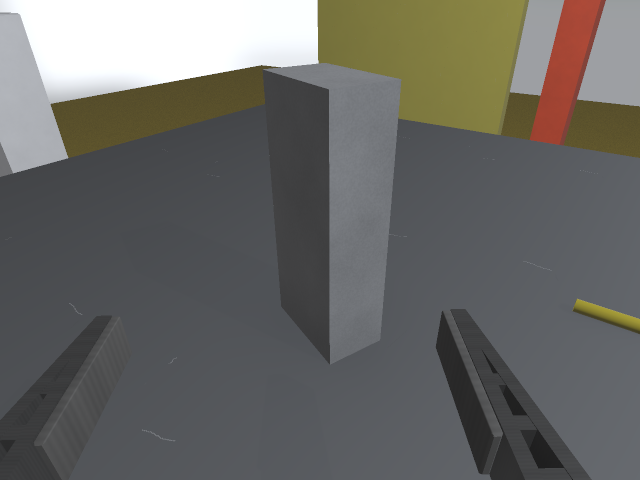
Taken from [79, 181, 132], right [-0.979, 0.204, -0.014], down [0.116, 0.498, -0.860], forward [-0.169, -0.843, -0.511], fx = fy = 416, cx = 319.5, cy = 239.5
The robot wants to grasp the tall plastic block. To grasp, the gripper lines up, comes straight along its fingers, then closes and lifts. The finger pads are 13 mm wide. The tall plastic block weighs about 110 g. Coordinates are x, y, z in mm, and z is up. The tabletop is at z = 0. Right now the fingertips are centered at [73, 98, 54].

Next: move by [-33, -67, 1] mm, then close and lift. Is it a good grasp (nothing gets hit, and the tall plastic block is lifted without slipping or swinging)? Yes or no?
Yes

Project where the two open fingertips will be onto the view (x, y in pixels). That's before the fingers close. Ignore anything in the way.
[239, 208] and [439, 204]

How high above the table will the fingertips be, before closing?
56 mm
